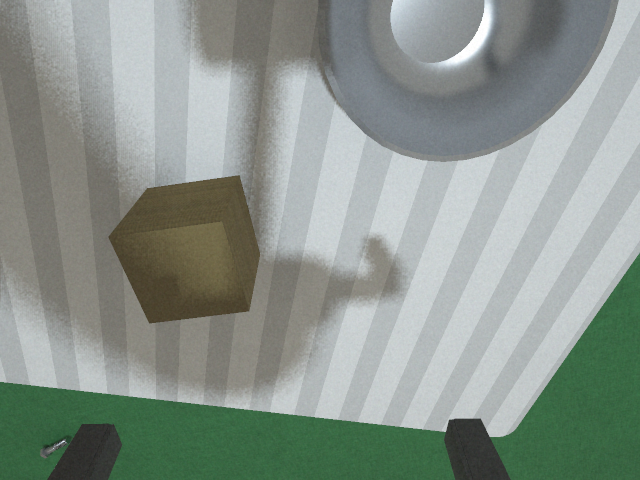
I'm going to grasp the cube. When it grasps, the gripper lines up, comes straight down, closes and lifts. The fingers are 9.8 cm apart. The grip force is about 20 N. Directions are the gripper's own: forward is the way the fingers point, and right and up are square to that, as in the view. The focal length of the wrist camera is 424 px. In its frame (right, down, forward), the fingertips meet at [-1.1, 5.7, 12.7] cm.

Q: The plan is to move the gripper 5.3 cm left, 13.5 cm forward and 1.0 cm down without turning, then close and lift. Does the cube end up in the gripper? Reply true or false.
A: true
